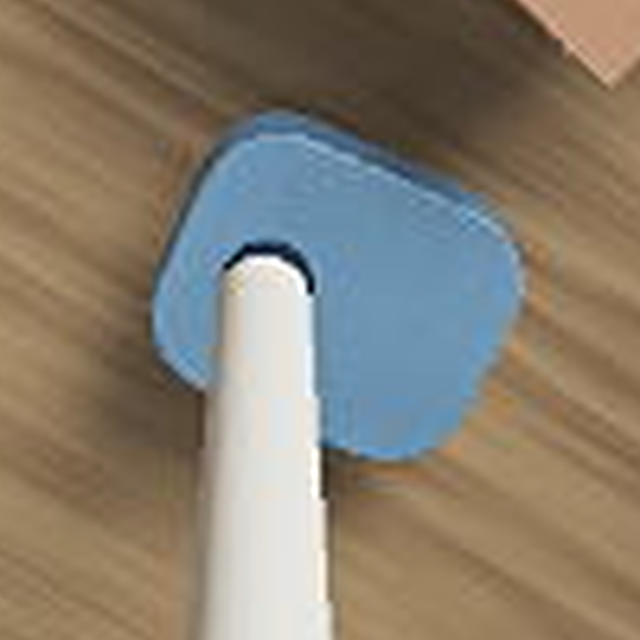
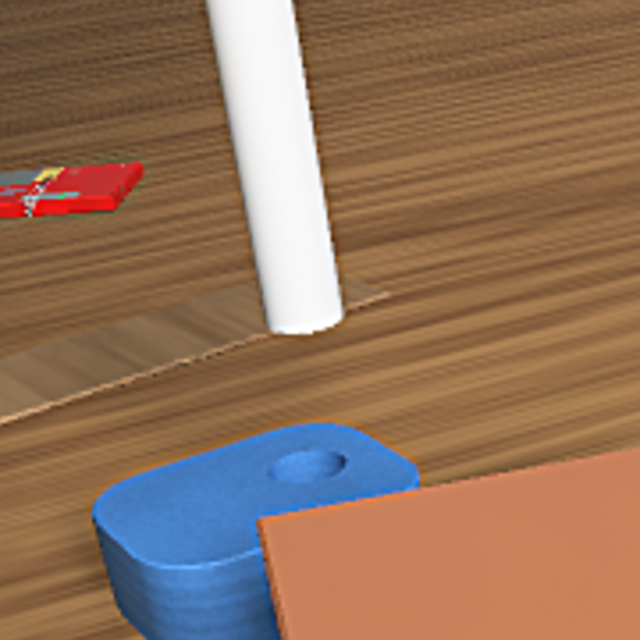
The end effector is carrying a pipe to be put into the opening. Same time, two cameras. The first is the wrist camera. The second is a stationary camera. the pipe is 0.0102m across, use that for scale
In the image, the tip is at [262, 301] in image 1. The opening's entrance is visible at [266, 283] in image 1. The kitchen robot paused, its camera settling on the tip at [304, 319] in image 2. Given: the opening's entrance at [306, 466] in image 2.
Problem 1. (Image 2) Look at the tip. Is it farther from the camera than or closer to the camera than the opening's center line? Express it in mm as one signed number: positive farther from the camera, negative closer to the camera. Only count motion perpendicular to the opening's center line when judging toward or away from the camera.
-2.3
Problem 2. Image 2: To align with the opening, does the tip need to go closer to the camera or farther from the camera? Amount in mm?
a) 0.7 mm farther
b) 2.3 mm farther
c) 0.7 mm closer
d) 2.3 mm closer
b
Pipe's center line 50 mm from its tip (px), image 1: [260, 458]
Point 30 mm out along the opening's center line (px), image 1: [268, 359]
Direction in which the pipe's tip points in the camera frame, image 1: [0.01, -0.34, 0.94]
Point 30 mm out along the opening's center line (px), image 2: [266, 255]
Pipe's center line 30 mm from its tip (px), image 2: [262, 81]
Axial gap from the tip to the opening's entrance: 21.7 mm
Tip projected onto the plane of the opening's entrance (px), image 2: [331, 469]
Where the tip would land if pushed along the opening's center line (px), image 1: [262, 251]
